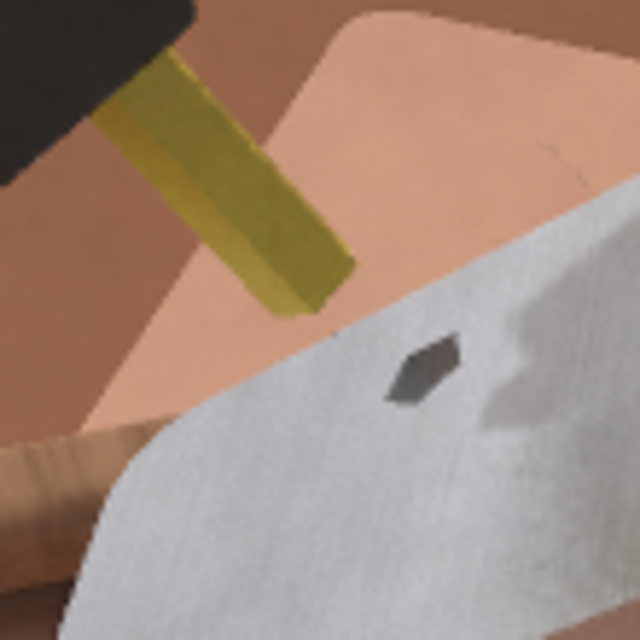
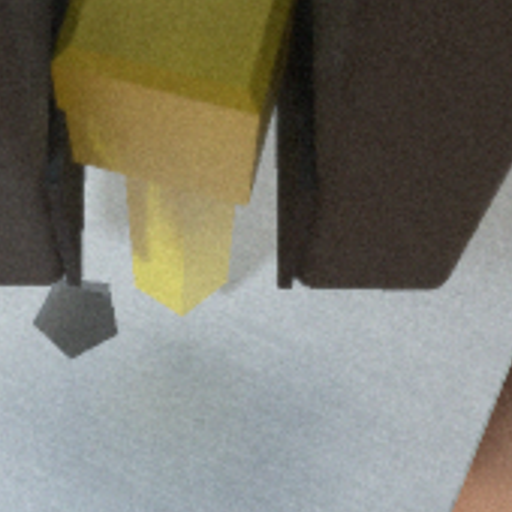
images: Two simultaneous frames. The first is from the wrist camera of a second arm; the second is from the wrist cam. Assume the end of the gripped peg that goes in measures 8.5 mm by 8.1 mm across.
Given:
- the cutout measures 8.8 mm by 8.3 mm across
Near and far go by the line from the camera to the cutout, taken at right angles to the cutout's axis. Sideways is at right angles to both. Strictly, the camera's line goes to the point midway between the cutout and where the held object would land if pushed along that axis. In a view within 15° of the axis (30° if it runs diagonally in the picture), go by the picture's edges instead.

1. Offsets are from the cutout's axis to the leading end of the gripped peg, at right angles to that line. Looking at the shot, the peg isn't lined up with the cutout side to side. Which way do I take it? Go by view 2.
Left
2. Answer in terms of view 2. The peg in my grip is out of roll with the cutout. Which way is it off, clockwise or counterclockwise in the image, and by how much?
Counterclockwise, by 10°.
